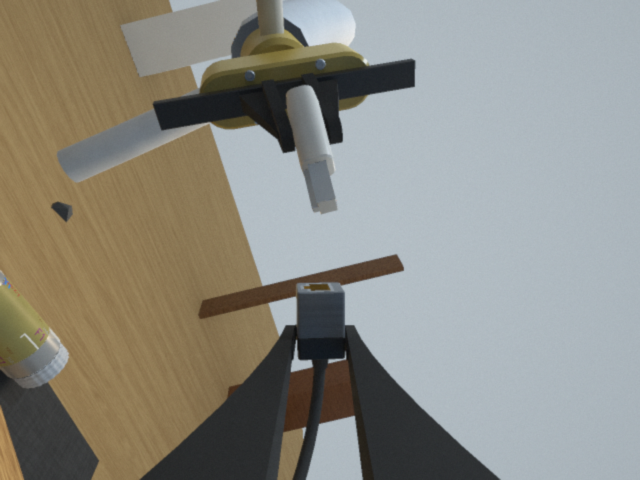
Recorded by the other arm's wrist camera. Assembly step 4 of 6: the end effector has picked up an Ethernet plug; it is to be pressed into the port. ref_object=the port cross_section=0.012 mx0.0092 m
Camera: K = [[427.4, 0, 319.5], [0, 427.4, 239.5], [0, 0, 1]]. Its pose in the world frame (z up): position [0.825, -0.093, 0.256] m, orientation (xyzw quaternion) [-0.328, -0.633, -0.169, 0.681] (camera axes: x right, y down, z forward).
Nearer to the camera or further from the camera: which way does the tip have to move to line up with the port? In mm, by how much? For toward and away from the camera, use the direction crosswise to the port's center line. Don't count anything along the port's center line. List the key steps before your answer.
Tip at (328, 206), port at (319, 287)
Gap along the axis ≈ 29.1 mm
Pushed straight in, it lands at (328, 288)
Its miss has a component of 1.4 px nearer to the camera
Scale that way ≈ 0.58 px/mm
Offset = 1.4 / 0.58 = 2.4 mm
=> 2.4 mm further
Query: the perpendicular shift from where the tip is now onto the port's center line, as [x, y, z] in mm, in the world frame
[-2.5, 0.9, -3.1]
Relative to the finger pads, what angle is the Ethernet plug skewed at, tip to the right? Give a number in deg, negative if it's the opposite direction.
0
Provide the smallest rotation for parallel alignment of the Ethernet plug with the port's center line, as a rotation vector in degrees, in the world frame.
[-7, 12, 22]
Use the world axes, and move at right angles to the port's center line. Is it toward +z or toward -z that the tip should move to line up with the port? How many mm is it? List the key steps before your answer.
Move to the right ≈ -3.2 mm, along [0.15, 0.18, 0.97]
Move further from the camera ≈ 2.5 mm, along [-0.81, 0.59, 0.01]
z: -3.2 × 0.97 + 2.5 × 0.01 = -3.1 mm
=> 3.1 mm -z
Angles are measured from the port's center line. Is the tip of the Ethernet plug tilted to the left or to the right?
The tip is tilted to the right.
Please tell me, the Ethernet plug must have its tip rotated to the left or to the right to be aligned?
To the left.
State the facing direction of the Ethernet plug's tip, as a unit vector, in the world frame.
[0.85, 0.52, 0.00]
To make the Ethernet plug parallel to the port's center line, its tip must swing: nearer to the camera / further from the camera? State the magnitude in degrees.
23° further
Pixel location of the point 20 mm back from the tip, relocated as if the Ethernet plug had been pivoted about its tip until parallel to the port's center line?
(327, 148)
